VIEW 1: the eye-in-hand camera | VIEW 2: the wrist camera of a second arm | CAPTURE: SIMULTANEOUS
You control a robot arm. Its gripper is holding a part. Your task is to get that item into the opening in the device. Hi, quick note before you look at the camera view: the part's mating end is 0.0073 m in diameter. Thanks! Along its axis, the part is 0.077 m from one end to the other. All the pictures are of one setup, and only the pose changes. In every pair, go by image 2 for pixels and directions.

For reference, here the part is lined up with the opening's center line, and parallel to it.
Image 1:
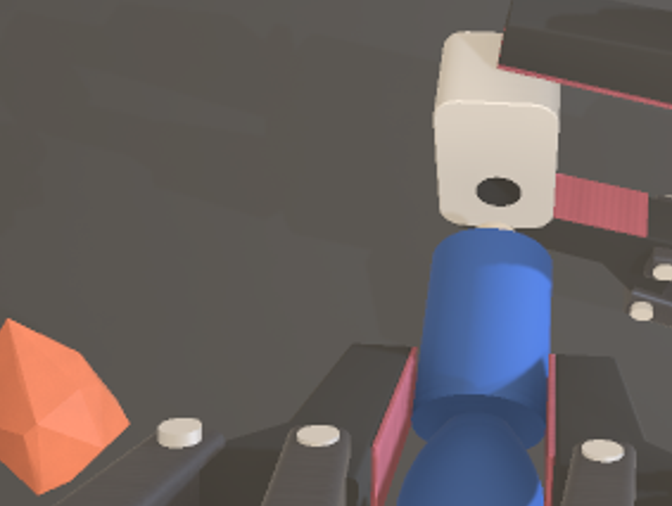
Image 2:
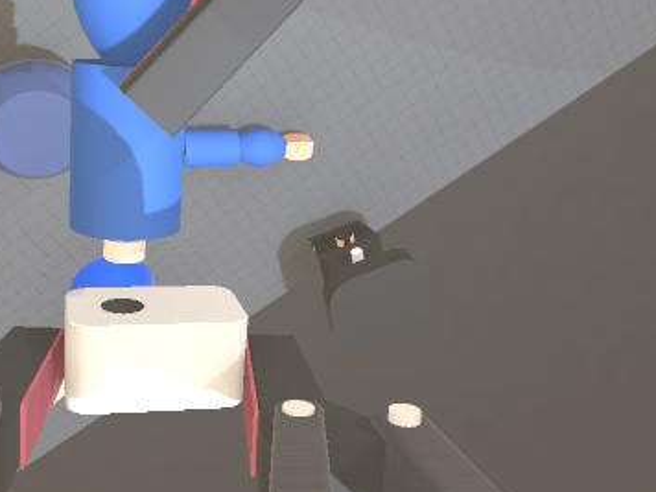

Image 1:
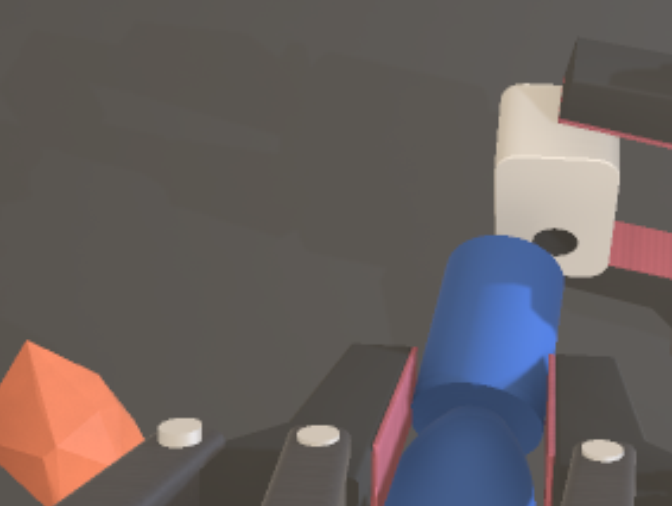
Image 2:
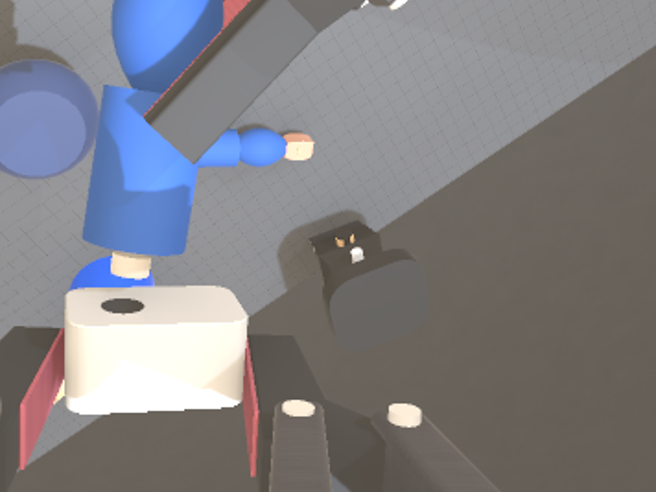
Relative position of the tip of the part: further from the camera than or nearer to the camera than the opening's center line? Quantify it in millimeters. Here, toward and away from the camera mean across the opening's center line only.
7.6 mm further
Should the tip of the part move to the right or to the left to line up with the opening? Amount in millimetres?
1.0 mm left

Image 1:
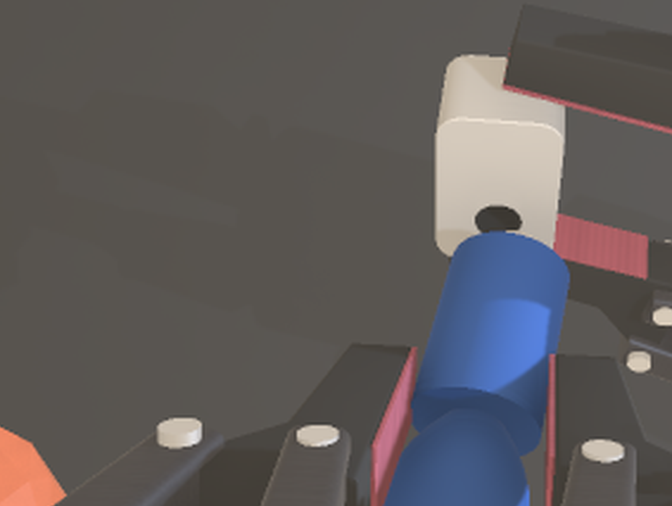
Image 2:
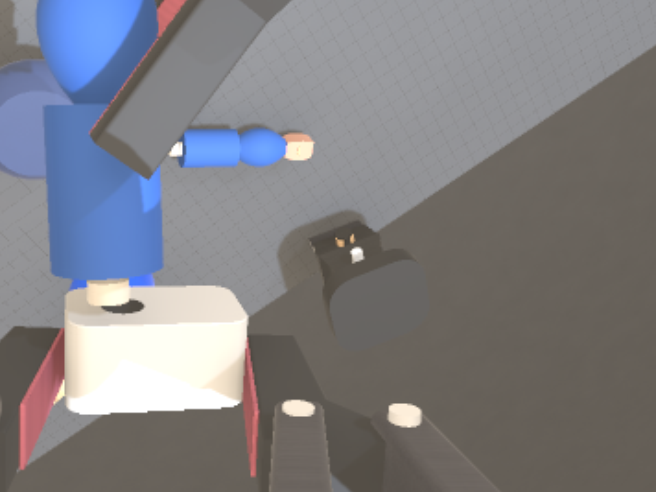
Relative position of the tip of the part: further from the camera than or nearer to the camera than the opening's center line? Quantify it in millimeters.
3.6 mm nearer
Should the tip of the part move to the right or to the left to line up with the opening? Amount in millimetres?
2.4 mm right

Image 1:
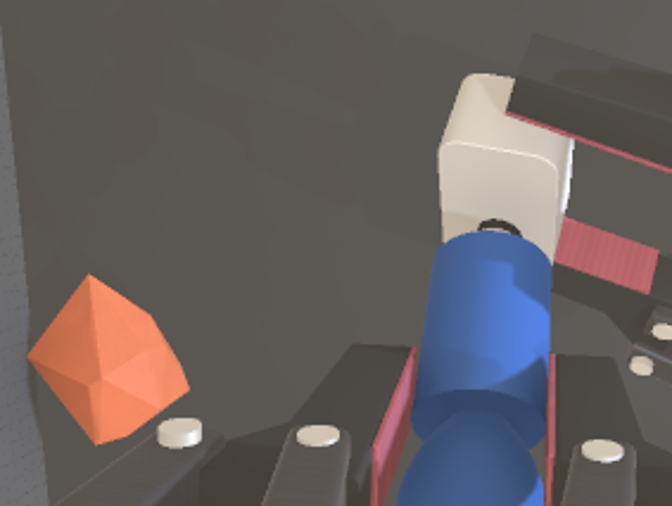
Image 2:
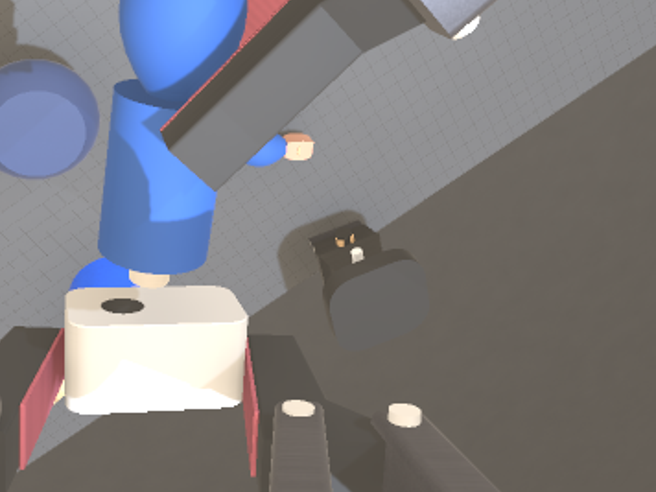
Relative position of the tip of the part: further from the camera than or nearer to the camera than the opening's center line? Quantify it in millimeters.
0.2 mm further
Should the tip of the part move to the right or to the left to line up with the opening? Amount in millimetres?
4.5 mm left

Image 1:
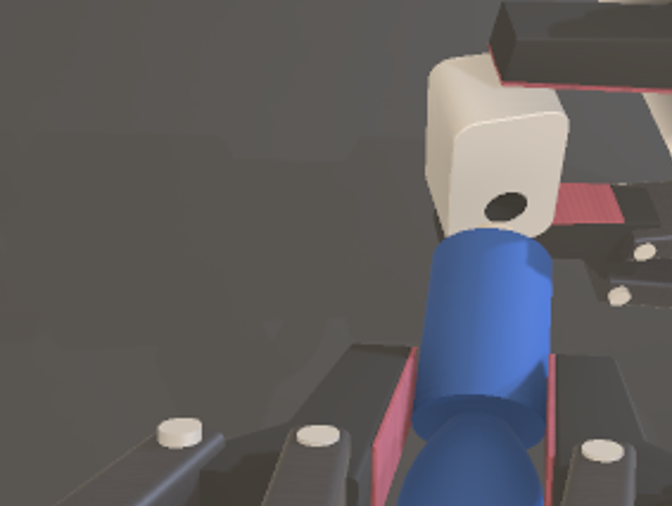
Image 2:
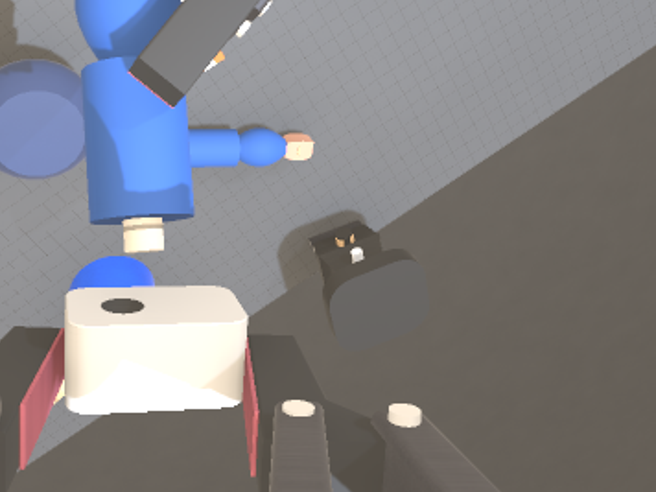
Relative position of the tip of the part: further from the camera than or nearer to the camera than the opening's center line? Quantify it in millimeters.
5.4 mm further
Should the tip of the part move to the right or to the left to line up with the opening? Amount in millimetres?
3.7 mm left

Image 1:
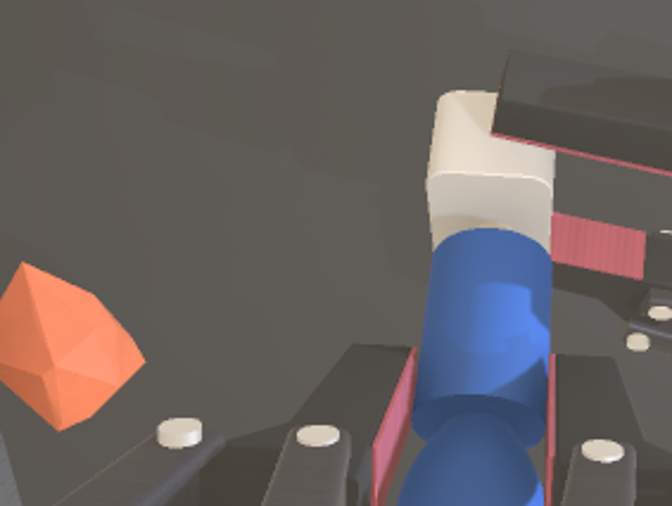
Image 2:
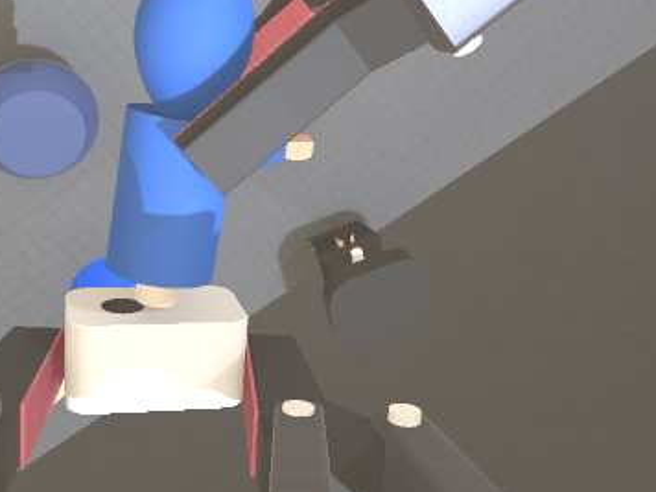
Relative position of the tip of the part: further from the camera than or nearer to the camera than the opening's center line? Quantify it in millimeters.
0.3 mm further
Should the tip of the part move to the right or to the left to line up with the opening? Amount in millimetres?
5.8 mm left
